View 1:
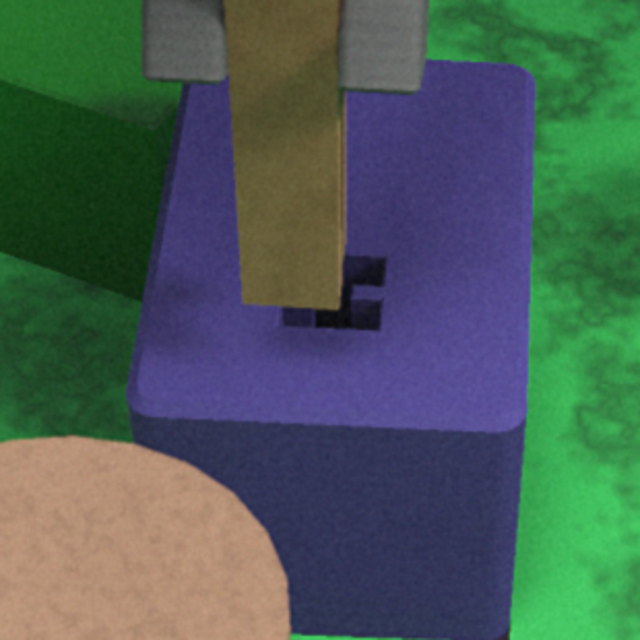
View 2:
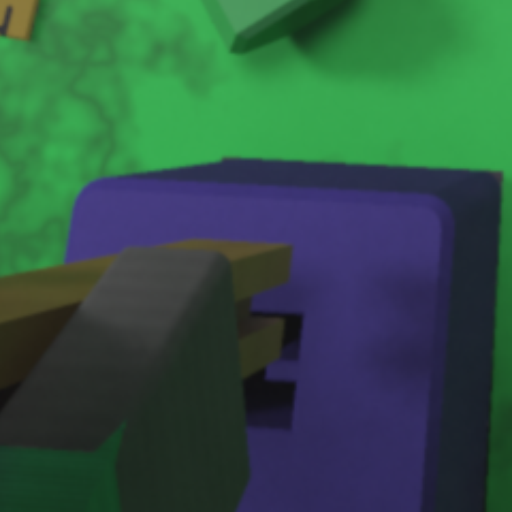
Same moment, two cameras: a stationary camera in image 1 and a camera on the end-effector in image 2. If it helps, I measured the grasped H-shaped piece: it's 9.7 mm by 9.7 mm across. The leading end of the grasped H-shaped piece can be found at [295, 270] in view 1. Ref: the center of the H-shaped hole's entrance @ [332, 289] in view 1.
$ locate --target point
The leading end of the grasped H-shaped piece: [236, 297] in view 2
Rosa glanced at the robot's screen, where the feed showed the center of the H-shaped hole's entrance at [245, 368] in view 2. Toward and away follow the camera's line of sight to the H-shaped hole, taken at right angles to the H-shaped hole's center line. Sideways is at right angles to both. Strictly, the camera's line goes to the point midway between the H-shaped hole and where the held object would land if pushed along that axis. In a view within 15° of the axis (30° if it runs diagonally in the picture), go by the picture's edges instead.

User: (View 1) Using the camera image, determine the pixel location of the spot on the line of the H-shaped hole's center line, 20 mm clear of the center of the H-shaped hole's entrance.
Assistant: [328, 161]
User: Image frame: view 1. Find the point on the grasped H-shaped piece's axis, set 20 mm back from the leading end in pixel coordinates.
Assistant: [291, 136]
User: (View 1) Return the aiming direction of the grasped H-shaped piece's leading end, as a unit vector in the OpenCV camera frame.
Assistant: [-0.08, 0.62, 0.78]
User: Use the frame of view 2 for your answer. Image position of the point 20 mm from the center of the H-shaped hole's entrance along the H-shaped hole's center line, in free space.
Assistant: [159, 428]
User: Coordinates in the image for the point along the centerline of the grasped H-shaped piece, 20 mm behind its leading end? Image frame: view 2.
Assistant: [133, 334]
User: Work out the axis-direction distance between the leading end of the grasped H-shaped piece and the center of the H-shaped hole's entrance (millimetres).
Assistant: 13.3 mm
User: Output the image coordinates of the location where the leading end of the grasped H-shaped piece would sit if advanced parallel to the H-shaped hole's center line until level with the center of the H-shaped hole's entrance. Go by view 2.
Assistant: [282, 274]
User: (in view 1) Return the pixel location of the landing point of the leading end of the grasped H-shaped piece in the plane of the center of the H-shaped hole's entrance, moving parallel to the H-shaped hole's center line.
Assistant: [298, 352]
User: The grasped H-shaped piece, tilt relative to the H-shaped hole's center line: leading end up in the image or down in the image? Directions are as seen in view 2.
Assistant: down
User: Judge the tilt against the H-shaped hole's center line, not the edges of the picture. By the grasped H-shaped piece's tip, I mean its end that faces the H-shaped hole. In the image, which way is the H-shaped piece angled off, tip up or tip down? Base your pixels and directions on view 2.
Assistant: Tip down
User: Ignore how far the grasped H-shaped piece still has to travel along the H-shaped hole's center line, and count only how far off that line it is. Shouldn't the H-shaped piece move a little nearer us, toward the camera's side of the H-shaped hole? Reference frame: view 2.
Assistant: No
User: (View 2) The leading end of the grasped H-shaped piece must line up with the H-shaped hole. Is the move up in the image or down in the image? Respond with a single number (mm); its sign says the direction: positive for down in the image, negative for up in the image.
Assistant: 6.4
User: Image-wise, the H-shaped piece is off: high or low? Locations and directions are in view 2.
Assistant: High
